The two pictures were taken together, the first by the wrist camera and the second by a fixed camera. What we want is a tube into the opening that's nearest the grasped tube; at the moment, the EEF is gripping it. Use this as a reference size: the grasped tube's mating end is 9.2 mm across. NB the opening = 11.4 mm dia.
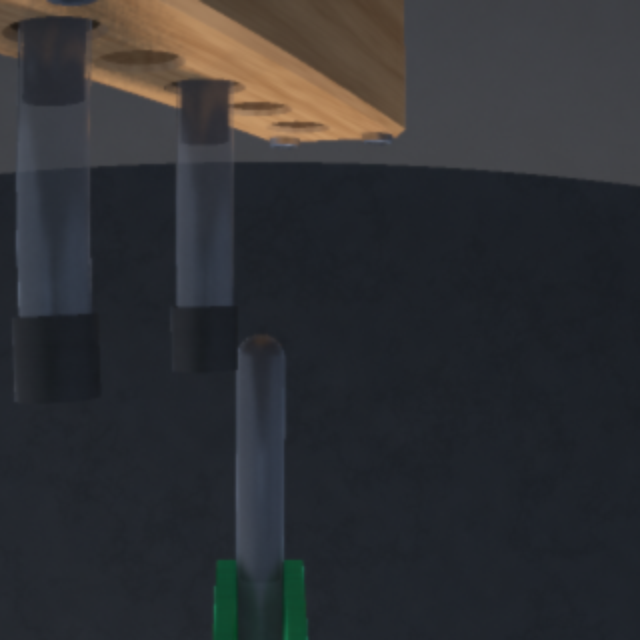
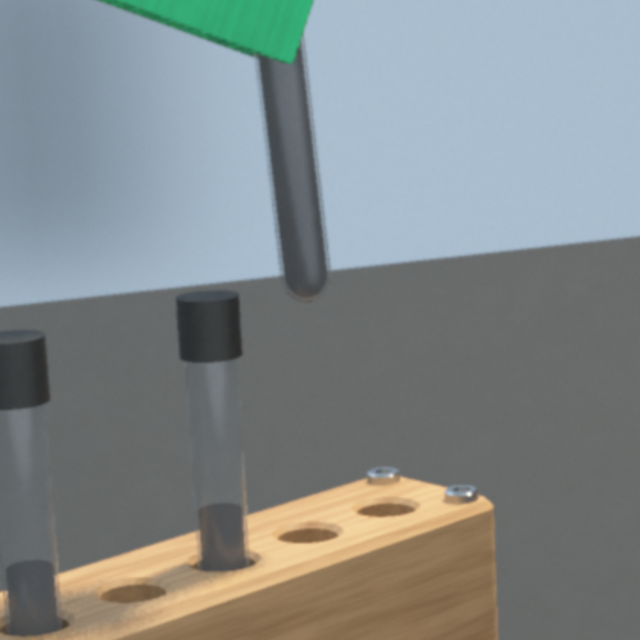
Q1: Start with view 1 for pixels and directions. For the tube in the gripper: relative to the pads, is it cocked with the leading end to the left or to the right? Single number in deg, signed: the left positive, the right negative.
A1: 0

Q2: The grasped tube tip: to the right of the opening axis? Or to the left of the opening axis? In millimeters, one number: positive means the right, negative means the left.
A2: 1

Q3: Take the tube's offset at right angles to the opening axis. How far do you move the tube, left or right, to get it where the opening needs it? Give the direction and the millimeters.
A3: 1 mm left

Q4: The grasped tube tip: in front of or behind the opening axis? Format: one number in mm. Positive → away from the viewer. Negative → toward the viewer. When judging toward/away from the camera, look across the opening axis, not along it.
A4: 3

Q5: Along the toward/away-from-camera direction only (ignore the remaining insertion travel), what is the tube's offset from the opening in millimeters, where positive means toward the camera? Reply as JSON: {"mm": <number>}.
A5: {"mm": -3}

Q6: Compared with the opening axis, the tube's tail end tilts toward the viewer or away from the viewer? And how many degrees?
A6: toward, 4 deg

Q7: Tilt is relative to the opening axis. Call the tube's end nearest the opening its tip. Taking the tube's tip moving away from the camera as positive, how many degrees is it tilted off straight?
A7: 4°
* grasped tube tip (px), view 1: (260, 334)
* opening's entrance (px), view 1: (256, 109)
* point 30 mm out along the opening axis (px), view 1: (255, 266)
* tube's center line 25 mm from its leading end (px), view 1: (260, 464)
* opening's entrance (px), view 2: (307, 532)
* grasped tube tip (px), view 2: (309, 301)
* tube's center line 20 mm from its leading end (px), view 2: (296, 193)
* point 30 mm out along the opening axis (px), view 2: (299, 374)
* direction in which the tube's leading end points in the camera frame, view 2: [0.12, 0.97, 0.21]
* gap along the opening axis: 43 mm
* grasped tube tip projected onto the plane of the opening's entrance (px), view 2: (320, 528)
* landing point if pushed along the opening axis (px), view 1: (261, 112)

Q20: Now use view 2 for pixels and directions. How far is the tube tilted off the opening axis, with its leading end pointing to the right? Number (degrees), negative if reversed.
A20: 4

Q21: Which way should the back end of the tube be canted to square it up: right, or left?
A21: It should be canted right.
